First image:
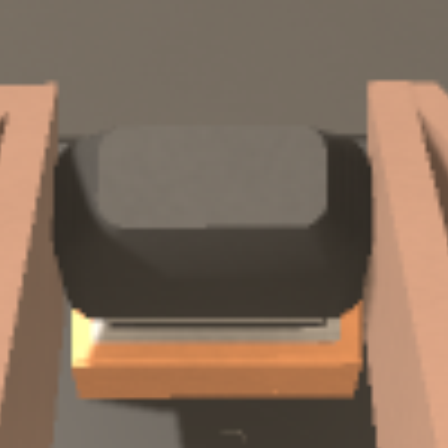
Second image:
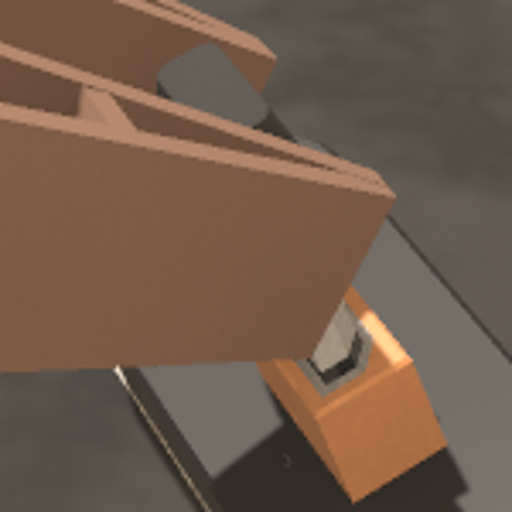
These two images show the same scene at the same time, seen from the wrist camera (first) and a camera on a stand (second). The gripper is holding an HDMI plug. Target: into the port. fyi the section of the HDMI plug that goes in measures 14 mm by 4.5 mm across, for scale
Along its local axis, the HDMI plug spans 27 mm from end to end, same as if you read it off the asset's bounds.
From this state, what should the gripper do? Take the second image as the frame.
It's lined up and straight, so push it straight in.
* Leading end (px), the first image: x=214, y=289
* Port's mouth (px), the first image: x=215, y=292
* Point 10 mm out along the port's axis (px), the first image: x=215, y=254
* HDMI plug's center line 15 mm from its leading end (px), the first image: x=213, y=230
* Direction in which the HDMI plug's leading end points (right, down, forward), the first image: [-0.01, 0.33, 0.94]
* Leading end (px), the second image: x=308, y=314
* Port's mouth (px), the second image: x=314, y=323
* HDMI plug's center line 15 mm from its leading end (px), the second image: x=255, y=192
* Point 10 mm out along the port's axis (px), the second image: x=279, y=243
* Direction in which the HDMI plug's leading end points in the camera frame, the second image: [0.32, 0.79, 0.53]
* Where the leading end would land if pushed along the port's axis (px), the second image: x=312, y=323
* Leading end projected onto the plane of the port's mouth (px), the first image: x=214, y=293
